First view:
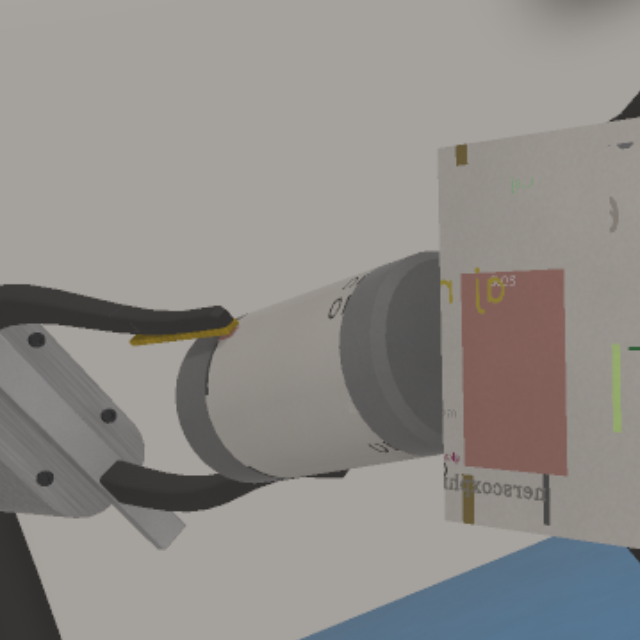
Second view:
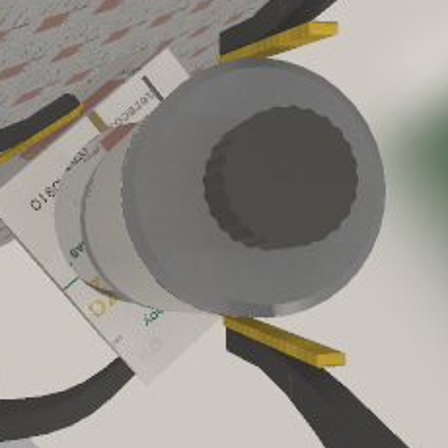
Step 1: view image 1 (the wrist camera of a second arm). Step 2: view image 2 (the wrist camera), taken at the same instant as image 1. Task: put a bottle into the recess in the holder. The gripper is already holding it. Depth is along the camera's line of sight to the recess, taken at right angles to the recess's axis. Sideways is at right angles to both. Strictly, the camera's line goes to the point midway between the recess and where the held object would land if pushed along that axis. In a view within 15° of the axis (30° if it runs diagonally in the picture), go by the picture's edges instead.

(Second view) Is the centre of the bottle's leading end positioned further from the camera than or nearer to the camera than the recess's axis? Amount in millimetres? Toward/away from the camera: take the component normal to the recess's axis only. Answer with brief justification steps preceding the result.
The second view: leading end at (169, 219), recess at (144, 212)
The first view: leading end at (457, 347), recess at (538, 347)
Let g be the gap along the axis, d the offset away from the second view's camera, and s the offset downward in the second view
s ≈ -0.8 mm
In the second view it looks 5.8 mm out along the axis: 0.27 g + 0.96 d + 0.01 s = 5.8
In the first view it looks 16.3 mm out along the axis: 0.81 g - 0.25 d + 0.54 s = 16.3
Solving: g = 20.7 mm, d = 0.2 mm
So: 0.2 mm further
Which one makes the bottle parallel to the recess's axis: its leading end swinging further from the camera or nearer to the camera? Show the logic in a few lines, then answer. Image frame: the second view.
Leading end at (169, 219)
50 mm back along its center line: (226, 199)
If it were straight, that would be at (245, 250)
The difference has a component of 35.5 px nearer to the camera
At about 5.24 px/mm, that's 35.5 / 5.24 = 6.8 mm
Its rear end leans asin(6.8 / 50) = 8° that way, so its leading end points further from the camera
So: Nearer
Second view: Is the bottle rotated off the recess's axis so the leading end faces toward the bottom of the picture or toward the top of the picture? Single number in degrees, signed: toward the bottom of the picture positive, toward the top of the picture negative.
8
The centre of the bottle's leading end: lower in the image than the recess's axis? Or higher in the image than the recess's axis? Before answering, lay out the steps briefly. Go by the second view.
Leading end at (169, 219), recess at (144, 212)
Gap along the axis ≈ 20.9 mm
Pushed straight in, it lands at (146, 210)
Its miss has a component of 3.3 px toward the top of the picture
Scale that way ≈ 4.08 px/mm
Offset = 3.3 / 4.08 = 0.8 mm
So: Higher
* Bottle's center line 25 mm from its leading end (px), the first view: (377, 368)
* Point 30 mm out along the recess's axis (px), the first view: (421, 347)
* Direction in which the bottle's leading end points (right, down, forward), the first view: [0.77, -0.18, -0.61]
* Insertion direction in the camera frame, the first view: [0.83, 0.00, -0.56]
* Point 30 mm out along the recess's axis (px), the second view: (179, 227)
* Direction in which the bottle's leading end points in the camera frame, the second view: [-0.22, 0.11, 0.97]
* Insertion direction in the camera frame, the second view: [-0.29, -0.07, 0.95]
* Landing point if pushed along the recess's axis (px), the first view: (541, 348)
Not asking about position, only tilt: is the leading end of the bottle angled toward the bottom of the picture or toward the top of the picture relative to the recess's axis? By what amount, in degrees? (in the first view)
11° up
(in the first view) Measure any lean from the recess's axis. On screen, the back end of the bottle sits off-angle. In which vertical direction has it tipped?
Down
